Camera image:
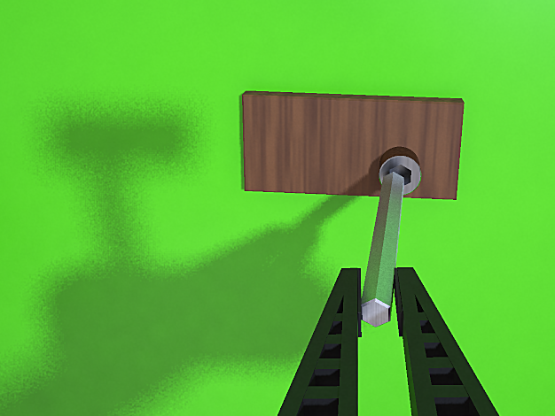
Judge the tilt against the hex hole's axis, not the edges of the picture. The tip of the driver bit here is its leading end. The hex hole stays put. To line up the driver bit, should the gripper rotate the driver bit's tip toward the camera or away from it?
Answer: Rotate the tip 3° away from the camera.
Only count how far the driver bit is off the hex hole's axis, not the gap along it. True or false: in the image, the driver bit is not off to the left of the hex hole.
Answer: False
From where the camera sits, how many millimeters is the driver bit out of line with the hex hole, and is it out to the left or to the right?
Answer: 3 mm, to the left
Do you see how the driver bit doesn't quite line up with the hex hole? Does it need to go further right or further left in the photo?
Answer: It needs to go further right.
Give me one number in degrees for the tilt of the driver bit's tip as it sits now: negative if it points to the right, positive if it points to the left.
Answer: -5°
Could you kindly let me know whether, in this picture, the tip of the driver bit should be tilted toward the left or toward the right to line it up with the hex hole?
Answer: The tip should be tilted toward the left.
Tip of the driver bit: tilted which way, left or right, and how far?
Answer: 5° to the right
